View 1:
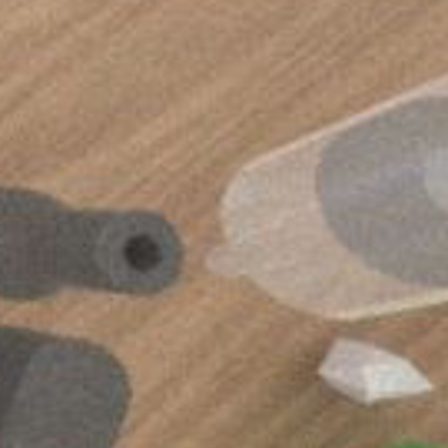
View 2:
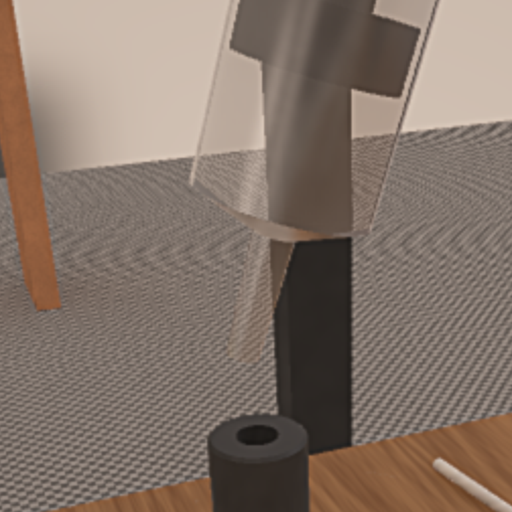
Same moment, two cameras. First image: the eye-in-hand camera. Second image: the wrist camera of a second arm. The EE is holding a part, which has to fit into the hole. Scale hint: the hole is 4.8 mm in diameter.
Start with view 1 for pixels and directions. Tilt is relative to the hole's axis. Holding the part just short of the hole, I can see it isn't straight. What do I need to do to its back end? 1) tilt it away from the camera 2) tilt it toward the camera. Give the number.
1
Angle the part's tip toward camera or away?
toward
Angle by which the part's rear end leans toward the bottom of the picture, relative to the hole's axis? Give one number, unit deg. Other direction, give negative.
-14
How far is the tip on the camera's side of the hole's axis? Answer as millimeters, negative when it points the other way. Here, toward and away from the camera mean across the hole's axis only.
-1.8
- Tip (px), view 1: [223, 262]
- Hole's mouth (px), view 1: [142, 253]
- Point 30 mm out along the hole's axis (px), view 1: [370, 269]
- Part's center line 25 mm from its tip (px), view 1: [387, 210]
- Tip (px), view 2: [242, 356]
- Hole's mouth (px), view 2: [257, 435]
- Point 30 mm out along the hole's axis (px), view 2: [241, 158]
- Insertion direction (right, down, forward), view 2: [0.03, 0.86, 0.50]
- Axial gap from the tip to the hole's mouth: 10.2 mm
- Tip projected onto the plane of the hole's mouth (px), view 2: [247, 442]
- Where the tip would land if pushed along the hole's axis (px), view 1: [156, 257]
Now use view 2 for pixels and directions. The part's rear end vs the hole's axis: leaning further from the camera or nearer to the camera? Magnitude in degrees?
Further, 3°
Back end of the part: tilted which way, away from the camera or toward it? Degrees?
Away from the camera, 3°
